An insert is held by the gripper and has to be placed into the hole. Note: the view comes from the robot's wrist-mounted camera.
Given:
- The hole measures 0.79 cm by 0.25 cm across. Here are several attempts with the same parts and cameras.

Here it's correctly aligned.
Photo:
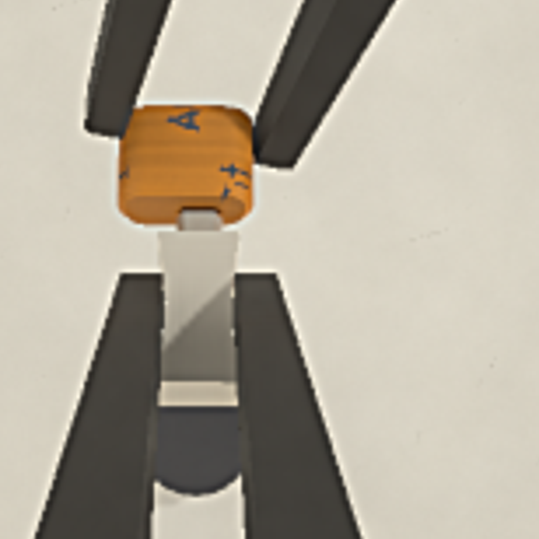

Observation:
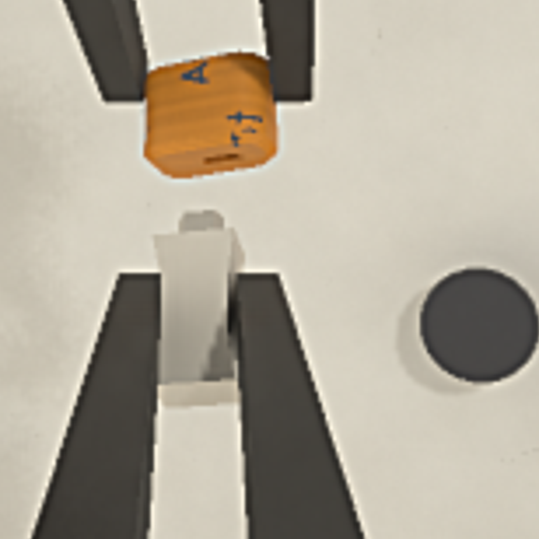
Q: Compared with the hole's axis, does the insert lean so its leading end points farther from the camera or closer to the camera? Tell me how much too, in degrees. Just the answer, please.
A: farther, 6 deg
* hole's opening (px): (222, 158)
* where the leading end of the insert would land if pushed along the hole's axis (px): (200, 152)

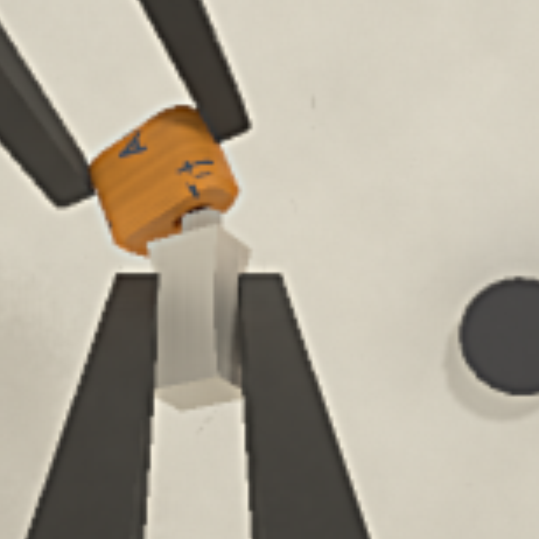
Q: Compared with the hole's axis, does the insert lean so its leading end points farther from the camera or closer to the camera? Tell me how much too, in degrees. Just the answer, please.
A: 0 deg
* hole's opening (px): (189, 215)
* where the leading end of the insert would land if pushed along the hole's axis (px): (197, 208)

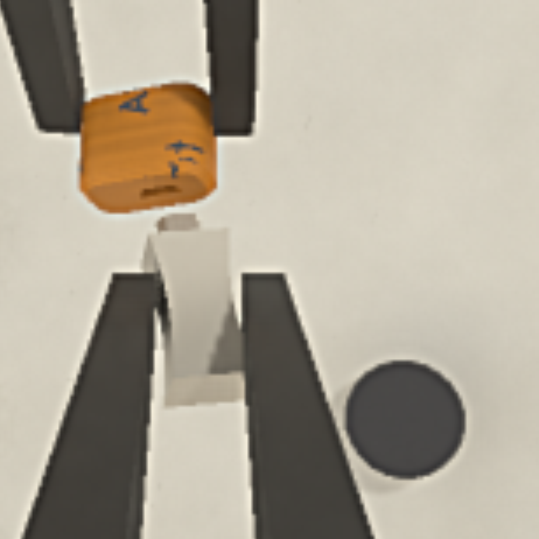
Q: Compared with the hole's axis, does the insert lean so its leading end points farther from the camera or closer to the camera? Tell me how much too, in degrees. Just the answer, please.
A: farther, 4 deg
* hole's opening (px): (159, 191)
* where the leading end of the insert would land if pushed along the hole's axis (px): (179, 201)

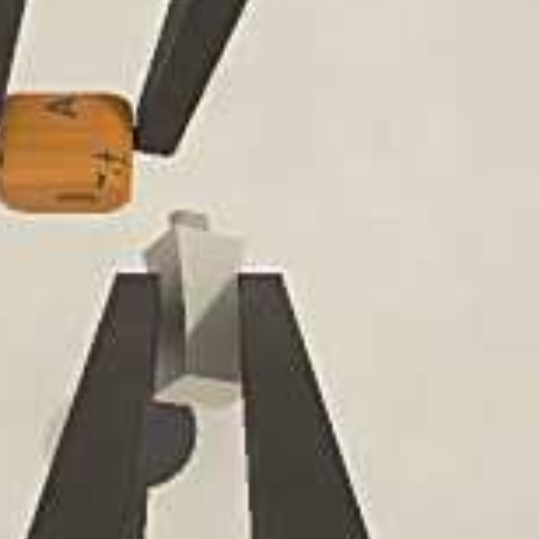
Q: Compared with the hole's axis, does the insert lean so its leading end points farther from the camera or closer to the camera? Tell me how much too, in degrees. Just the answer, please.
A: farther, 1 deg
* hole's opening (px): (75, 197)
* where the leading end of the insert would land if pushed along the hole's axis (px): (191, 205)

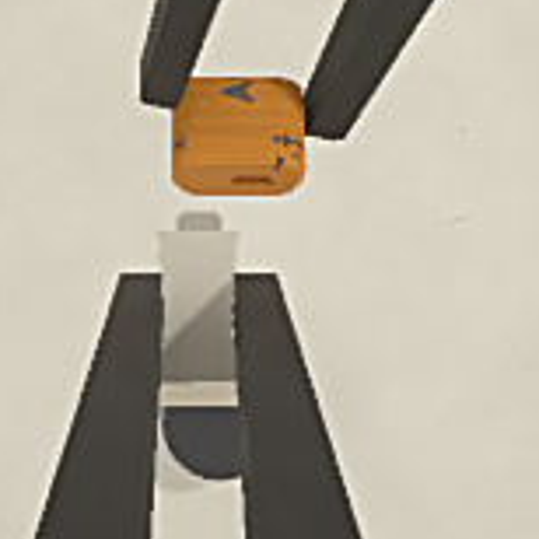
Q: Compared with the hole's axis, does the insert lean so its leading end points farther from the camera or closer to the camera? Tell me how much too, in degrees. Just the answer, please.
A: 0 deg
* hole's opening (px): (251, 180)
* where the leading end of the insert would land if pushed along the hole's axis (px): (199, 180)

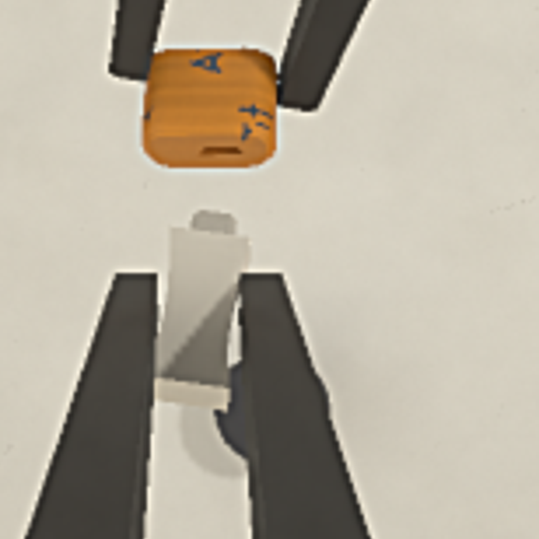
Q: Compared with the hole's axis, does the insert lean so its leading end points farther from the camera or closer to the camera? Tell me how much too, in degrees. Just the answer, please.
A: 0 deg
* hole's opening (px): (221, 151)
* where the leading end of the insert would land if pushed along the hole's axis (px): (217, 155)
